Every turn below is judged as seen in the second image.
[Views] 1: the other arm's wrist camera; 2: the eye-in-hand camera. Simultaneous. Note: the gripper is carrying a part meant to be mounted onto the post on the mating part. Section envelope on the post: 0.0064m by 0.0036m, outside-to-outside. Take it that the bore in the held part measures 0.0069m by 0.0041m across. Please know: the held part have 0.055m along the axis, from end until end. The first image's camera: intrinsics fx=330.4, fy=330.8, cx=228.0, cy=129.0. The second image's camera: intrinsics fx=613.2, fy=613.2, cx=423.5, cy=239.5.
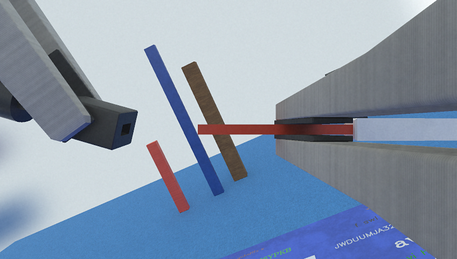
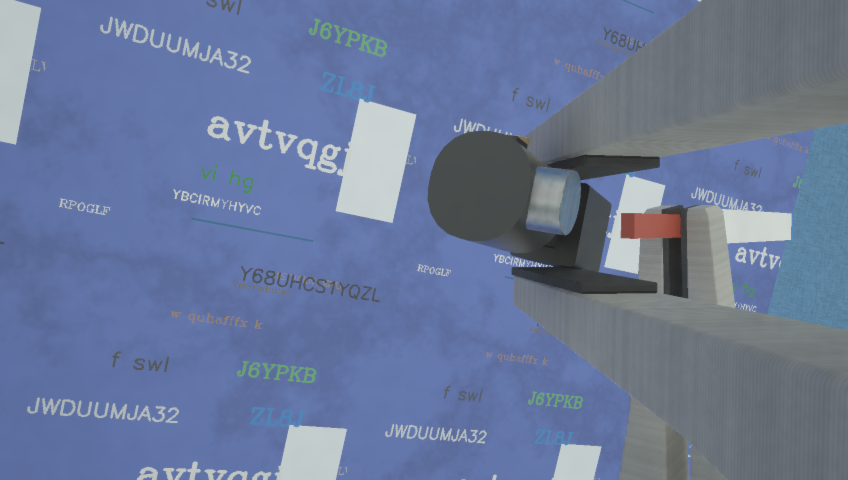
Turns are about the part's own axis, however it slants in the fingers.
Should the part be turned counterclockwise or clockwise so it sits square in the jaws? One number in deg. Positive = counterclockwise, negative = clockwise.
8
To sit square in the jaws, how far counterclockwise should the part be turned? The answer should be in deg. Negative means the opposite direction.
8
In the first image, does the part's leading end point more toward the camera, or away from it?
toward
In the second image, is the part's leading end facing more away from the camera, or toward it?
away
